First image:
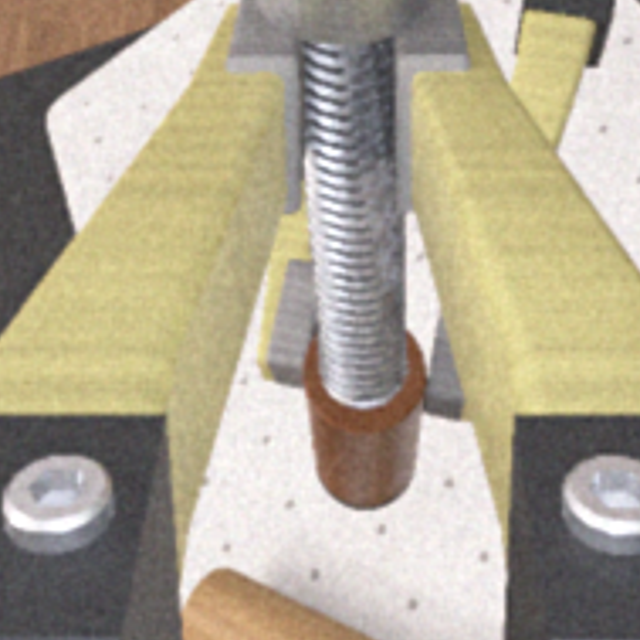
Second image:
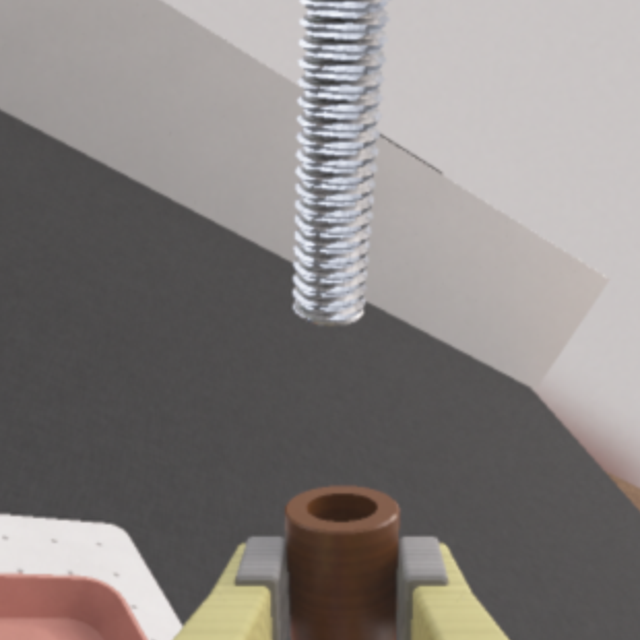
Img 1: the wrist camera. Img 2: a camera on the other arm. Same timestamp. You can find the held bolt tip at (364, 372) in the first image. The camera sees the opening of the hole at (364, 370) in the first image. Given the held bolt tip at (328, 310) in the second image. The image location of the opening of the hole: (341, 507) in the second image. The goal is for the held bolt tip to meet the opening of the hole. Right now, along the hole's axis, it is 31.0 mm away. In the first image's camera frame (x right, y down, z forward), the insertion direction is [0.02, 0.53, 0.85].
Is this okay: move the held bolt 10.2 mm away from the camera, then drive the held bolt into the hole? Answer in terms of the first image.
No. Tilt the held bolt's back end 16 deg towards the camera, pivoting on its tip. Then make that move, and slide it straight in.
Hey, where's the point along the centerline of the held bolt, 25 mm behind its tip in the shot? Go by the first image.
(358, 257)
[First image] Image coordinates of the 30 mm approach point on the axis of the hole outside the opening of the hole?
(364, 303)
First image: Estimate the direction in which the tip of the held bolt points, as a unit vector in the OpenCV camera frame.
[0.04, 0.74, 0.67]
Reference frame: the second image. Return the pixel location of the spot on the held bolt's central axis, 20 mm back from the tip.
(335, 184)
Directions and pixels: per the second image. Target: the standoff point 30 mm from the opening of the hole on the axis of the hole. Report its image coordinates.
(339, 330)
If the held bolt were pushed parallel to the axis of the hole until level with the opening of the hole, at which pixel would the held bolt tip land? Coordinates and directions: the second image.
(331, 485)
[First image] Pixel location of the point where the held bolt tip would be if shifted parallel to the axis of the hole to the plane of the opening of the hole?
(364, 434)
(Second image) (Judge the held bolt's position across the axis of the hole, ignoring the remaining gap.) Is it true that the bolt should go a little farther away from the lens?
No
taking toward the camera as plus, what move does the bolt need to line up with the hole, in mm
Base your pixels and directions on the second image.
+10.1 mm
